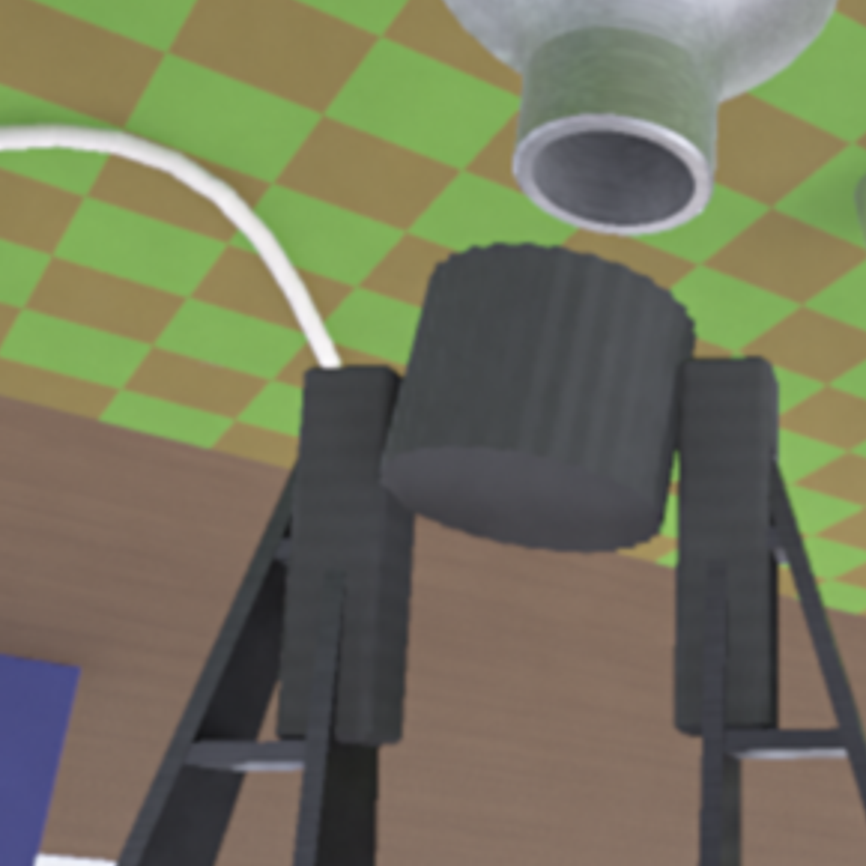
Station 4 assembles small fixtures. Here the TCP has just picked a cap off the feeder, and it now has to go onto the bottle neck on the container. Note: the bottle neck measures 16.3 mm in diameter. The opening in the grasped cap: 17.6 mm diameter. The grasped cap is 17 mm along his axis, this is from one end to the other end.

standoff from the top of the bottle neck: 12 mm
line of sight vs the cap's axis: 63°
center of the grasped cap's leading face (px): (565, 312)
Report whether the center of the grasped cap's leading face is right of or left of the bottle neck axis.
left
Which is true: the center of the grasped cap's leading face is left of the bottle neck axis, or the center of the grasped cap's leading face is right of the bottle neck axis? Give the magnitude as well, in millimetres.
3 mm left
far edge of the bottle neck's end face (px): (608, 234)
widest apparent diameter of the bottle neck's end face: 202 px
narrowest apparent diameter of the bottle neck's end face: 115 px
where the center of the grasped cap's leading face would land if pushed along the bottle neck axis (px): (576, 192)
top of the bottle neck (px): (614, 180)
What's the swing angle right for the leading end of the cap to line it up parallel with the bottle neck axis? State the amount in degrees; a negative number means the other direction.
-6
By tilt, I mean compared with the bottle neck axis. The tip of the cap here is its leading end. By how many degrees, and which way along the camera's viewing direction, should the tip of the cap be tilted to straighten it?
3° away from the camera
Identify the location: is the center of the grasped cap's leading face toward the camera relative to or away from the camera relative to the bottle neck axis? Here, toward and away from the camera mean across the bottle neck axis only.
away
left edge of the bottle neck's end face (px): (512, 167)
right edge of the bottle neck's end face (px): (712, 193)
